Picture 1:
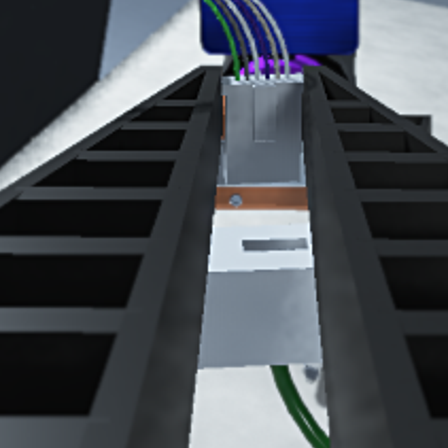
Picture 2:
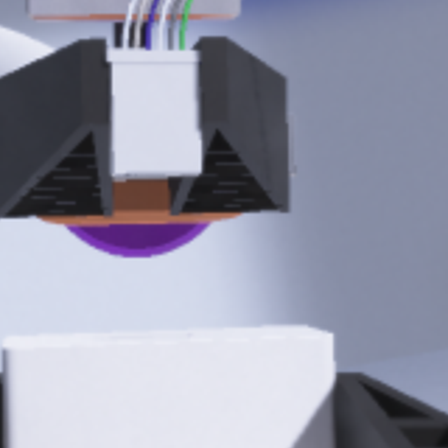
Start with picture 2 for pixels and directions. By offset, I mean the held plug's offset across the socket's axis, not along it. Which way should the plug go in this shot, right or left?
It should go left.
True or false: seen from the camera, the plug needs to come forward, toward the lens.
True
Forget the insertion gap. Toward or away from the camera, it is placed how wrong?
Too far away from the camera
